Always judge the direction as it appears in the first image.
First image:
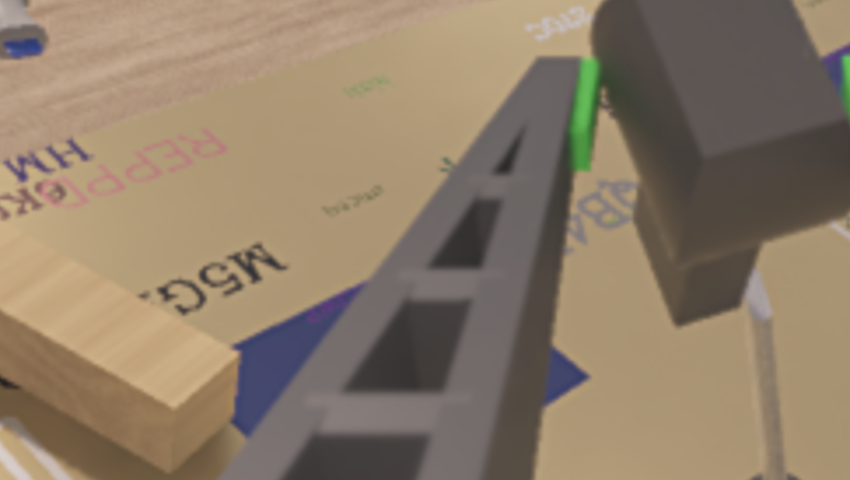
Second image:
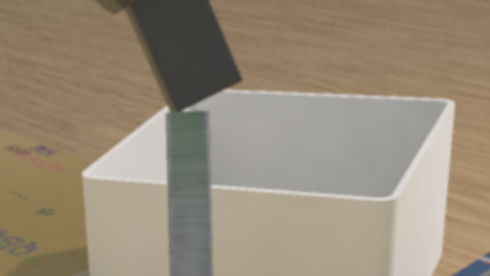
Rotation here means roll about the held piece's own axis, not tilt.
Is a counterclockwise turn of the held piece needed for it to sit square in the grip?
No
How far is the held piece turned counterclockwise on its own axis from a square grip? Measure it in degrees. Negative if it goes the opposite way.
20.9
